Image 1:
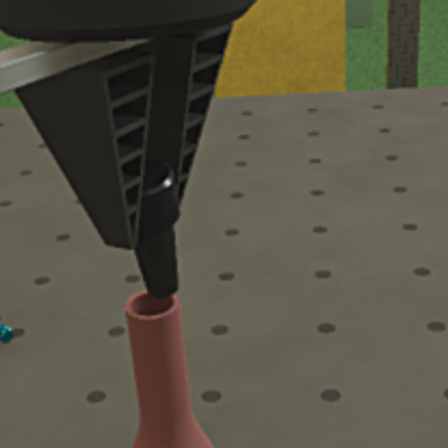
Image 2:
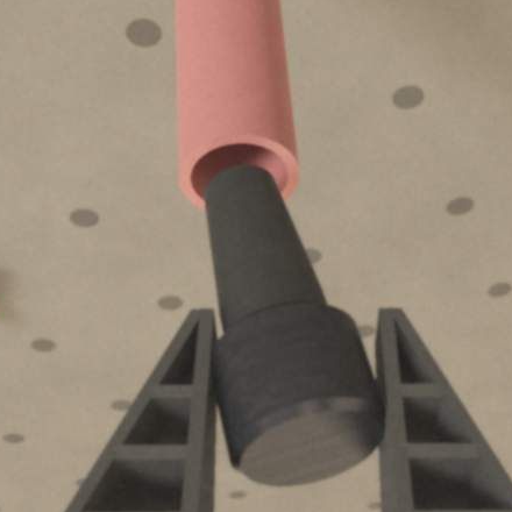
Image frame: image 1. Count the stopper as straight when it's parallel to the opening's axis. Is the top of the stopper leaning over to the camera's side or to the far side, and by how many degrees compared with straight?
To the camera's side, 8 degrees.

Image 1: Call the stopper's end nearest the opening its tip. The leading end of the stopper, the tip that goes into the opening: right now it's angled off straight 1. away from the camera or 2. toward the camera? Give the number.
1

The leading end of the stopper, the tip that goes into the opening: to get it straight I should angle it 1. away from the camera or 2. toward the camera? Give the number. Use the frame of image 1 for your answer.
2

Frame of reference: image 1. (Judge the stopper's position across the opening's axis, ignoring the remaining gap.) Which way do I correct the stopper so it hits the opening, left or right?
left

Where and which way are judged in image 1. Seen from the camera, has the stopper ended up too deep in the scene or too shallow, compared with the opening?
Too shallow

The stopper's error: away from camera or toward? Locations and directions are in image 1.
Toward the camera.

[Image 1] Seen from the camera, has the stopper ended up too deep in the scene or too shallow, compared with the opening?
Too shallow

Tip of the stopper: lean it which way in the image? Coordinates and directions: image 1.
Left

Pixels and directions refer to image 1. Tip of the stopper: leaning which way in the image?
Right

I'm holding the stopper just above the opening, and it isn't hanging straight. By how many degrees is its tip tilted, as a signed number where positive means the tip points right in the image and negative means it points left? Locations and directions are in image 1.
4°
